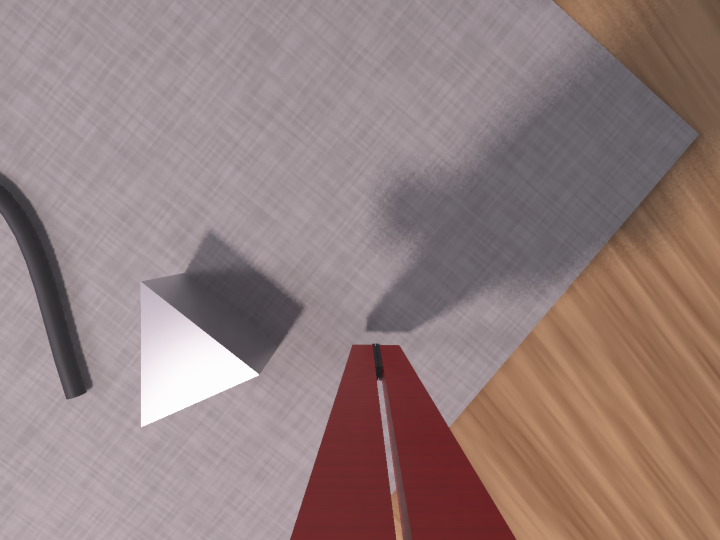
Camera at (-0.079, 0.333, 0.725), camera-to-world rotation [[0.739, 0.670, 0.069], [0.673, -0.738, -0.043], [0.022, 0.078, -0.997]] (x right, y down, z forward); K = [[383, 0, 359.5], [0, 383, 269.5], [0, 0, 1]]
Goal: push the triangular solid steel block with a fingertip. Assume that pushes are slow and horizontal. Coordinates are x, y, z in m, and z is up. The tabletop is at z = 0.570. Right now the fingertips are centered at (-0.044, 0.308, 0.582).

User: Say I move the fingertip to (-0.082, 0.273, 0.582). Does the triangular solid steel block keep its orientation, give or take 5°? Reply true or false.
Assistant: false
